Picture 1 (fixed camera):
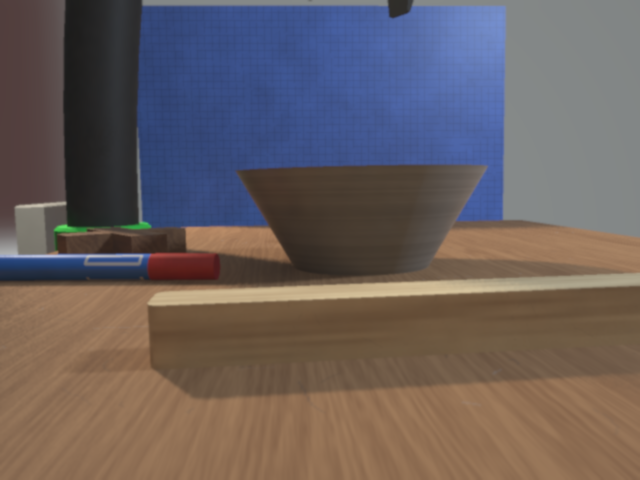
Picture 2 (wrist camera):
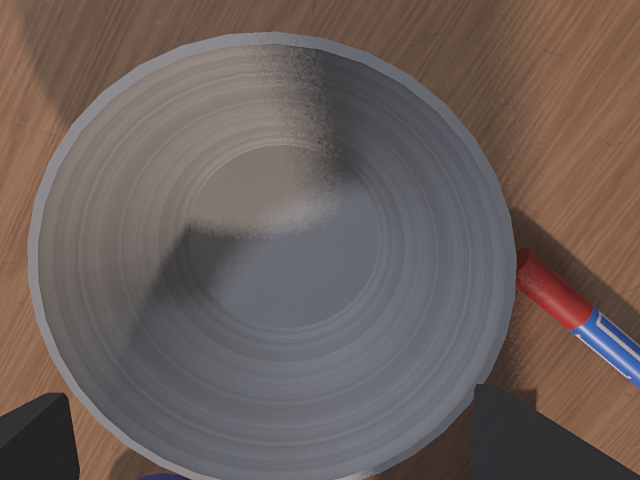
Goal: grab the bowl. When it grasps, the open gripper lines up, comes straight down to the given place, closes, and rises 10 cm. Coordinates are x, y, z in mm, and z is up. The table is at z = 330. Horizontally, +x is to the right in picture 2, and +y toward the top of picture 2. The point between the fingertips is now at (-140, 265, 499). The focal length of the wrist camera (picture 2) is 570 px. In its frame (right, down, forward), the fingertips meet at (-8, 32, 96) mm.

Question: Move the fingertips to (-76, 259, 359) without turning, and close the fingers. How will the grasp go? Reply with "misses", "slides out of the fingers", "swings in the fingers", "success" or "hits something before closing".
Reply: swings in the fingers
